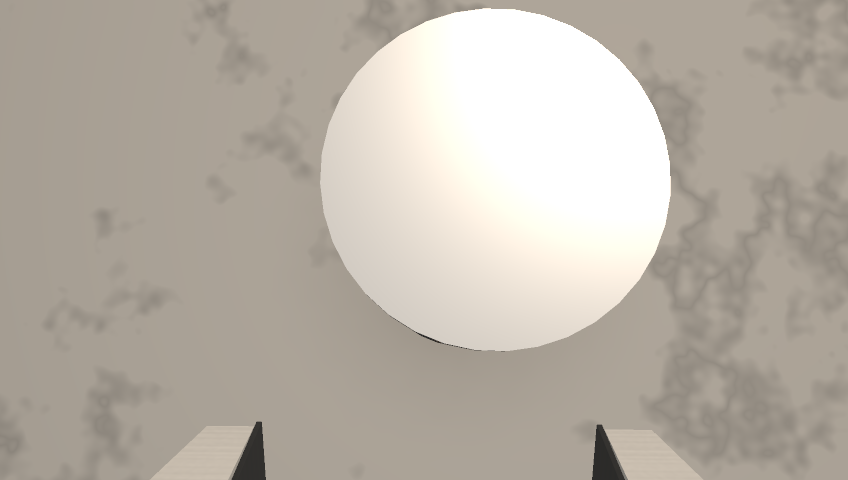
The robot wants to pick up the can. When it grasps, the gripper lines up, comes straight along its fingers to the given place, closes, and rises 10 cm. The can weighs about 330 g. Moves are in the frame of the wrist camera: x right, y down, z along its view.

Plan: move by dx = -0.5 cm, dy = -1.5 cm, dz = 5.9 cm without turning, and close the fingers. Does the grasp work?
No.
